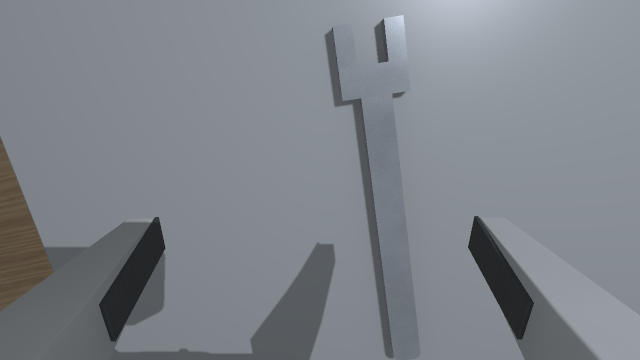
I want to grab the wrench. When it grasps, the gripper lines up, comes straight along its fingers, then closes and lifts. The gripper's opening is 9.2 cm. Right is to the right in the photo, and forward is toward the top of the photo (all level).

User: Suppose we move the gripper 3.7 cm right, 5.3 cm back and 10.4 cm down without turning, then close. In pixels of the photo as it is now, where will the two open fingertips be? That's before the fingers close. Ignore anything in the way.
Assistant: (301, 258) and (462, 258)

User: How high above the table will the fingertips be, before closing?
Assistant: 0.6 cm

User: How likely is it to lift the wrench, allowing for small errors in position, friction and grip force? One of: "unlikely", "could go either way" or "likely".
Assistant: likely

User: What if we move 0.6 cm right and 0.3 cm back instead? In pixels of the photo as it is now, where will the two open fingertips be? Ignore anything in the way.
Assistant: (183, 243) and (489, 242)

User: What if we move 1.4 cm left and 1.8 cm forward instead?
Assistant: (108, 173) and (427, 172)
